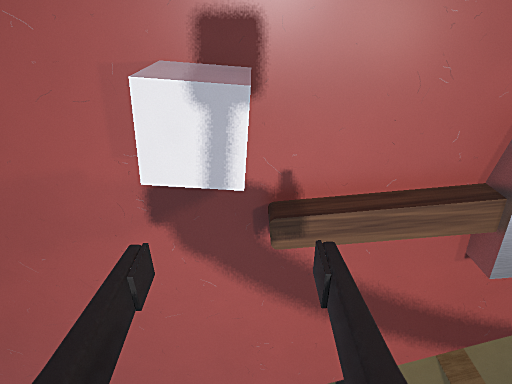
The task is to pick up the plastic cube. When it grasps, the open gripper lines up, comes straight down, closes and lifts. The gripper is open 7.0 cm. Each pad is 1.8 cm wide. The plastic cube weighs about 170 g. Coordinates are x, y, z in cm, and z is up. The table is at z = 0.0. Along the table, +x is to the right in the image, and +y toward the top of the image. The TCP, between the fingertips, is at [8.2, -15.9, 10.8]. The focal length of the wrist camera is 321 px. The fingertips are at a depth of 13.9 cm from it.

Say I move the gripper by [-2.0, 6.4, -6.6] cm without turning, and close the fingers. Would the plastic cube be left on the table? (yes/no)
no

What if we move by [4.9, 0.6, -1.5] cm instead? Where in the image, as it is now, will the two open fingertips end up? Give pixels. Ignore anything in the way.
[264, 226] and [414, 223]

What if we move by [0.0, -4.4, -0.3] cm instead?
[167, 320] and [305, 318]
